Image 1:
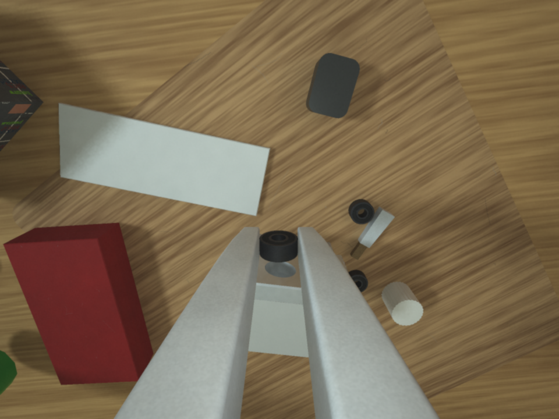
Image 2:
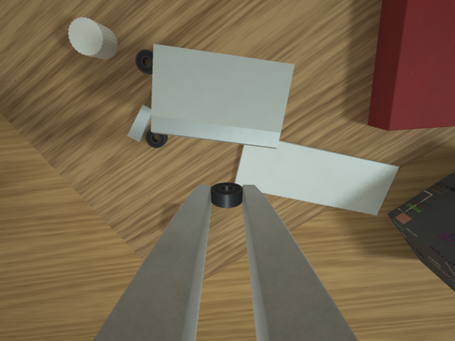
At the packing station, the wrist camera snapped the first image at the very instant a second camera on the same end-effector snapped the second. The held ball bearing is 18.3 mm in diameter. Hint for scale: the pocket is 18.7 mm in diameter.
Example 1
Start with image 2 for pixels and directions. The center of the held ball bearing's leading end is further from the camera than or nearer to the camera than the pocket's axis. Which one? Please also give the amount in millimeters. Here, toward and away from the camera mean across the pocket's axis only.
27.1 mm nearer
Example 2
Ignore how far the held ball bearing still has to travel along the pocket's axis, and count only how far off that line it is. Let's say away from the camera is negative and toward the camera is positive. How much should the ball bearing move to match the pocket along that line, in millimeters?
-27.1 mm
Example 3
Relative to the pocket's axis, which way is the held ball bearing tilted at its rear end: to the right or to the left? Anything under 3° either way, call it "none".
Right
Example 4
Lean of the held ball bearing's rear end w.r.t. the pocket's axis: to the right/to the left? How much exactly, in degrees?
8° right
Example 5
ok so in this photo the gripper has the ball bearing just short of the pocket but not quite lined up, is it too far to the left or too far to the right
too far to the right
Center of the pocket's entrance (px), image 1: x=280, y=268
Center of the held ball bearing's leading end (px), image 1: x=278, y=253
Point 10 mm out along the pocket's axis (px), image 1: x=282, y=253
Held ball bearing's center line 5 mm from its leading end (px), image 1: x=278, y=243
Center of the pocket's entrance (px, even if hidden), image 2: x=225, y=136
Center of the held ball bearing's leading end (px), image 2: x=226, y=188
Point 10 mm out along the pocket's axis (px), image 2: x=223, y=151
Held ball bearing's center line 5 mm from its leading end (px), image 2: x=226, y=196
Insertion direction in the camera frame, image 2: [0.13, -0.94, -0.32]
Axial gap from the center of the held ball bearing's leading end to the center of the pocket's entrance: 24.4 mm
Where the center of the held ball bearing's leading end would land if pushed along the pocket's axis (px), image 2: x=232, y=147
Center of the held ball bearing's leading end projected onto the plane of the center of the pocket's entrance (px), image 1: x=272, y=295
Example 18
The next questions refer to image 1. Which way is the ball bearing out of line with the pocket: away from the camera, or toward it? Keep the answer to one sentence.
It is out of line toward the camera.
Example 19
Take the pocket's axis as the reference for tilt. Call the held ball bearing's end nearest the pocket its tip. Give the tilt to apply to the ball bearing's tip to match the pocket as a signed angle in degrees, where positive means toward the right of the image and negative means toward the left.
-8°
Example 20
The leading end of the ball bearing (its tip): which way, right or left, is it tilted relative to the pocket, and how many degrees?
Right, 8°
